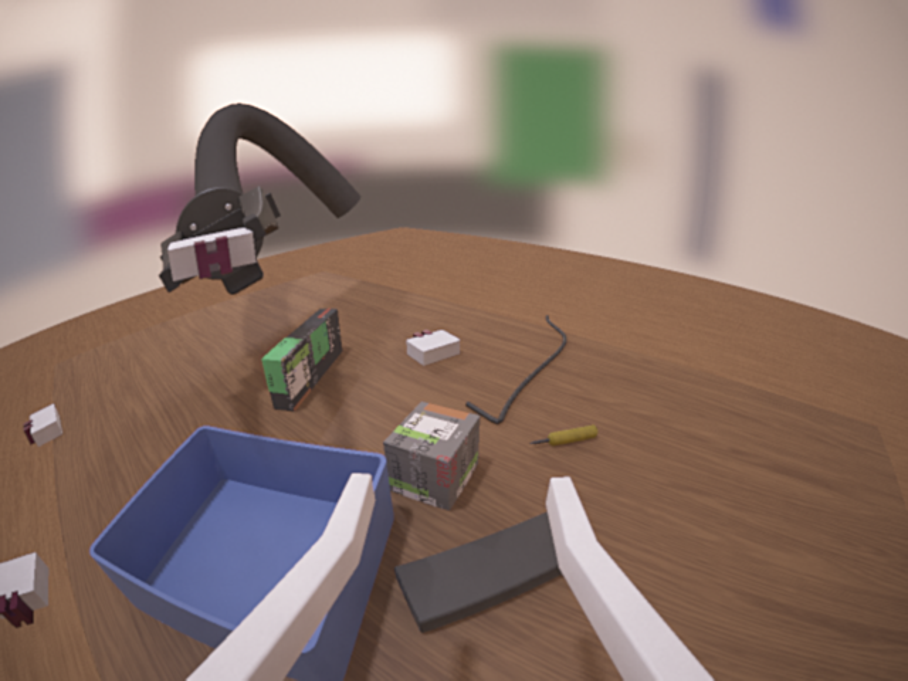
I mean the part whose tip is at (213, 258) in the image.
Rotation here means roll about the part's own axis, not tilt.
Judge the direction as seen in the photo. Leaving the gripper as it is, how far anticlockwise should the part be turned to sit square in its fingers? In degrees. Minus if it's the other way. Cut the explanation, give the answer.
19
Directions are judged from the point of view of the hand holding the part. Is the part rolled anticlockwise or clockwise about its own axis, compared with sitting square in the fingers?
Anticlockwise
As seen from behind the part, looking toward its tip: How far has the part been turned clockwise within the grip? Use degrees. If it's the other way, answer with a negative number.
-19
